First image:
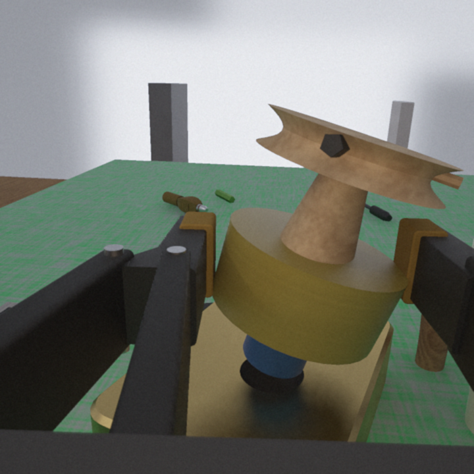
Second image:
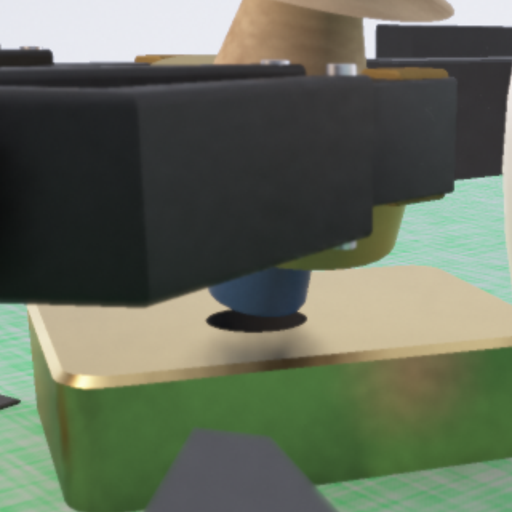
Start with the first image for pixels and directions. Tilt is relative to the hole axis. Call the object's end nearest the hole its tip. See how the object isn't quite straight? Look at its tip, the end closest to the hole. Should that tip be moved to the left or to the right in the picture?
Right
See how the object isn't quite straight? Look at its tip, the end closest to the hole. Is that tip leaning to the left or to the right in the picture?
Left
